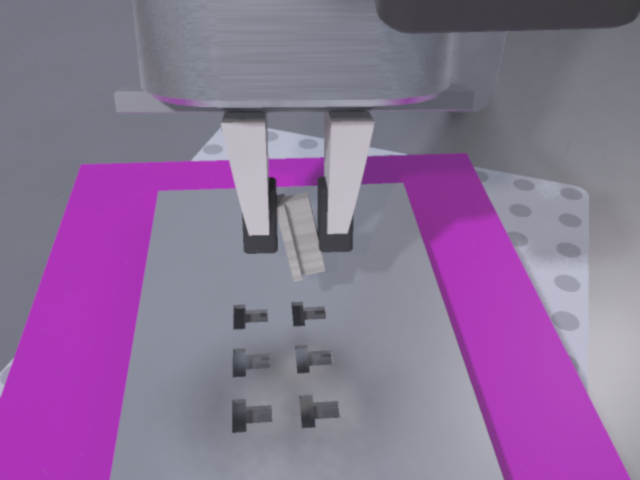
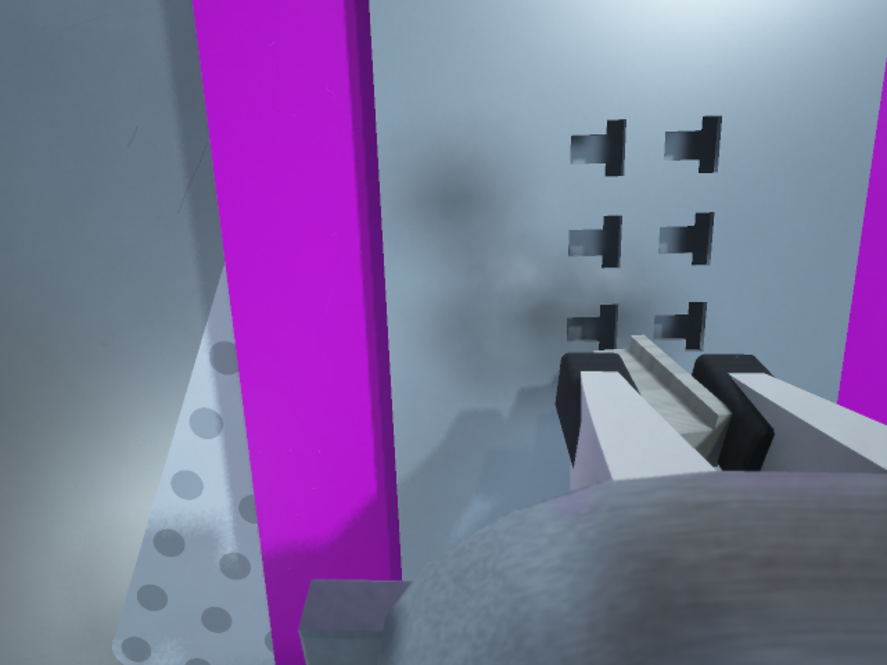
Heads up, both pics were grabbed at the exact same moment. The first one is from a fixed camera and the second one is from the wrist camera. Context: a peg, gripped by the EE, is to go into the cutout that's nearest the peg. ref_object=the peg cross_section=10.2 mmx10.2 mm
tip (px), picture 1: (309, 270)
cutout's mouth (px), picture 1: (309, 313)
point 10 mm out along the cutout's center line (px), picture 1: (309, 291)
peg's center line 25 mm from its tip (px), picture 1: (292, 200)
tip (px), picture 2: (614, 359)
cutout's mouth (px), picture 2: (592, 329)
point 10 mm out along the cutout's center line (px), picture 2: (604, 340)
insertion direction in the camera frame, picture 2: [0.03, -0.22, 0.97]
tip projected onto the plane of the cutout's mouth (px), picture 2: (591, 337)
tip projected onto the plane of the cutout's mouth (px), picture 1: (308, 309)

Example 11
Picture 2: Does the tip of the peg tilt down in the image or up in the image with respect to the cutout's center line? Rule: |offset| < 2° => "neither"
up

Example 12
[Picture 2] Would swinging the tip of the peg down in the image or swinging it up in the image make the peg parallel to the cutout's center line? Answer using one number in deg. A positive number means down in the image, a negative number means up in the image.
13

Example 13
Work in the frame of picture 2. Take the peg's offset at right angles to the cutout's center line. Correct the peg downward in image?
No

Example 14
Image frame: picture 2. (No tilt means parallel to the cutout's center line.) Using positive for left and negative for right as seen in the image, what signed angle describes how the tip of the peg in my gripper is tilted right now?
12°

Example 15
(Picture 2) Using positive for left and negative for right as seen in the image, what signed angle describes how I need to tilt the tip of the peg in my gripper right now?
-12°

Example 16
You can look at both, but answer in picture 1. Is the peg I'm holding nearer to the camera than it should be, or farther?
It's farther than it should be.

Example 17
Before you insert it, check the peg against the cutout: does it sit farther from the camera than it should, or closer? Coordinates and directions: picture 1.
Farther
